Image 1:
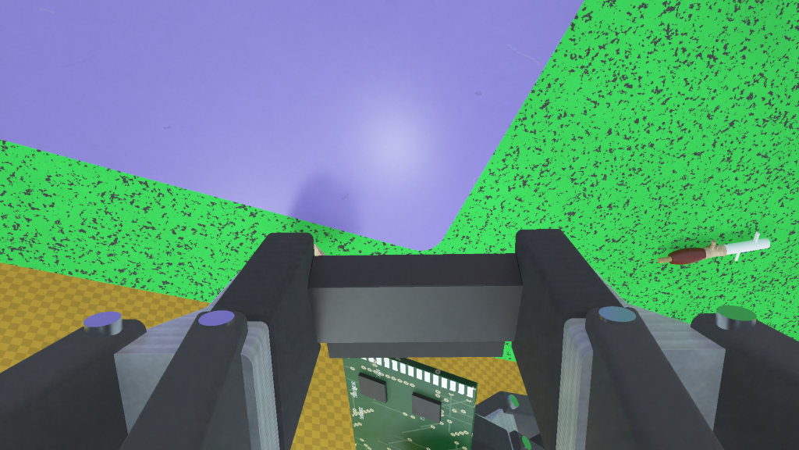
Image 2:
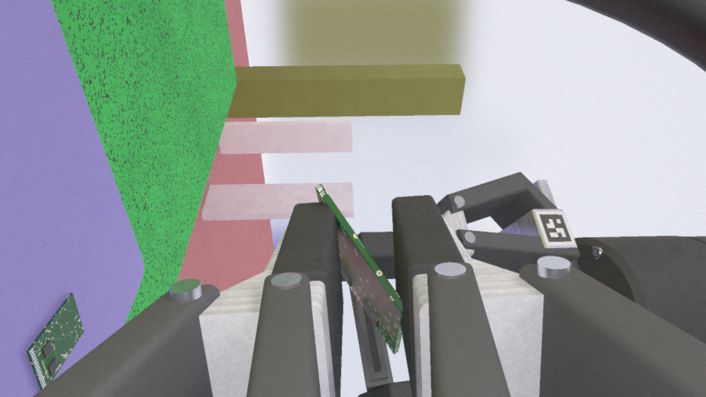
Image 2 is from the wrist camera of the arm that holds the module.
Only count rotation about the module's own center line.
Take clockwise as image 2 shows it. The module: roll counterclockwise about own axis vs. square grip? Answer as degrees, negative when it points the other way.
30
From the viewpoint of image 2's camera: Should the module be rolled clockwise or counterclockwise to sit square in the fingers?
Clockwise
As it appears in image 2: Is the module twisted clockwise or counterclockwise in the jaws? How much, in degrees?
Counterclockwise, 30°
